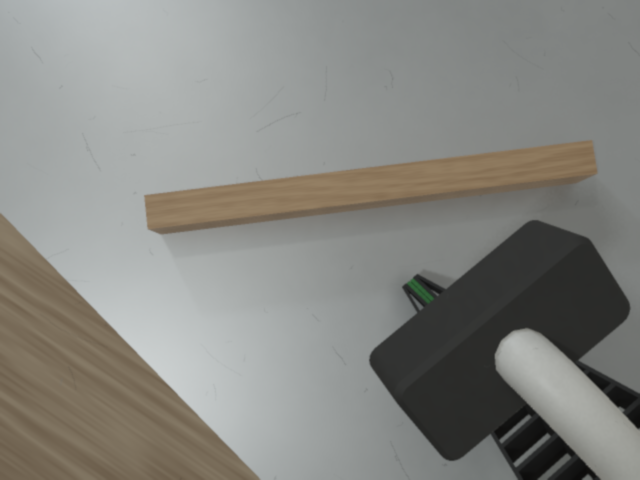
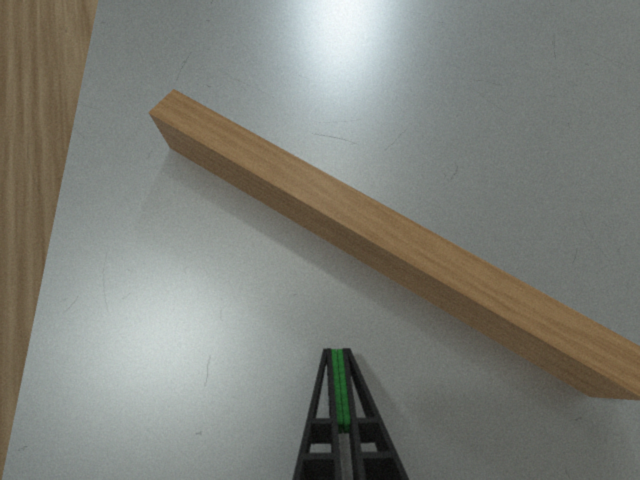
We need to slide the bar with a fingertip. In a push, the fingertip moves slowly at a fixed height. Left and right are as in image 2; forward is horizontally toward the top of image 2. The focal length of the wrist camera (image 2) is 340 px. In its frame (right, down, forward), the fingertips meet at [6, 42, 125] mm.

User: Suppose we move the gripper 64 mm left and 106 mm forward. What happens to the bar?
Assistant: It slides, and turns clockwise by about 10° (seen from above).
